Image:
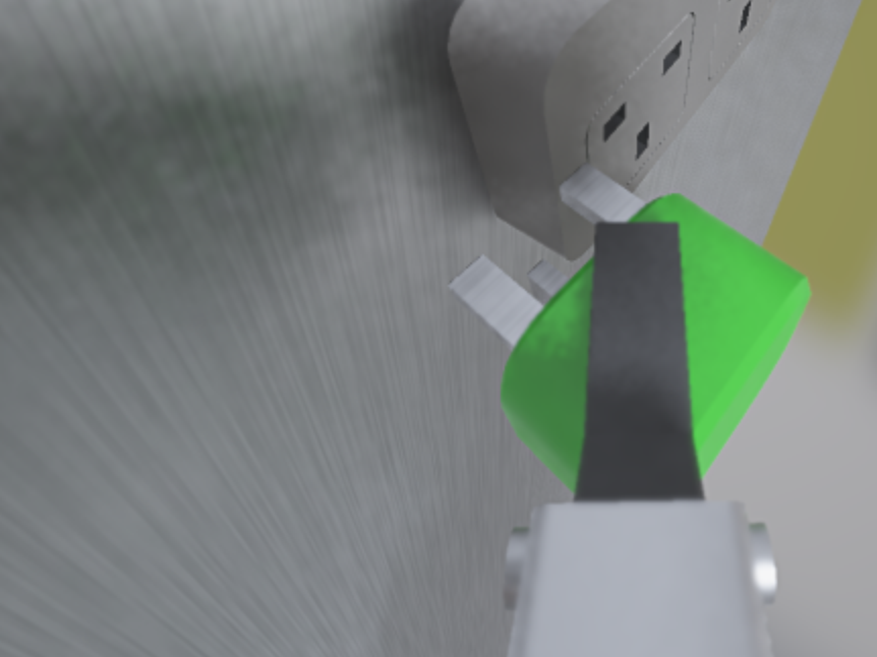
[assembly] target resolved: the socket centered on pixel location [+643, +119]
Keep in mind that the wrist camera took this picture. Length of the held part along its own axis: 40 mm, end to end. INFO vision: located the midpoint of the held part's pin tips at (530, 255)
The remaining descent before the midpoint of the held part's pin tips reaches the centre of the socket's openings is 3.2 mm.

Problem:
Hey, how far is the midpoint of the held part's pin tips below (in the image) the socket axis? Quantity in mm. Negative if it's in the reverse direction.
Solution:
32

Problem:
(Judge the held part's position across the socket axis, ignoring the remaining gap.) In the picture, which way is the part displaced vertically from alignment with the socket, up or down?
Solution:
Down

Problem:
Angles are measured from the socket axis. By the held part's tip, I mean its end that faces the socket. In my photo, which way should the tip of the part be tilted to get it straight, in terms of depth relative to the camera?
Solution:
Toward the camera

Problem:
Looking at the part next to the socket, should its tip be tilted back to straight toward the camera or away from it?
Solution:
Its tip should be tilted back toward the camera.

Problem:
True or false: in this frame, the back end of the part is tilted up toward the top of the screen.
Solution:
False

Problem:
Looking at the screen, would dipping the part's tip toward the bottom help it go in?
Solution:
Yes

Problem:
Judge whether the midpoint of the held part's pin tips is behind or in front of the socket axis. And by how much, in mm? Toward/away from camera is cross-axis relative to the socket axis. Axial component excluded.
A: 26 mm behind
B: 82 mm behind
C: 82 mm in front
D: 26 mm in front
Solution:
D

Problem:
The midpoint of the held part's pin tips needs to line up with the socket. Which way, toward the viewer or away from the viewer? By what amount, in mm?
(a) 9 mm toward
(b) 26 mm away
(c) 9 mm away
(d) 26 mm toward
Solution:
b

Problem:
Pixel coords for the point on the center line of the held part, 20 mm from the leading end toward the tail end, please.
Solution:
(621, 329)

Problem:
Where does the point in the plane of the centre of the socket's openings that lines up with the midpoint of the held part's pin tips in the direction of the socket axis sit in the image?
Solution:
(516, 245)
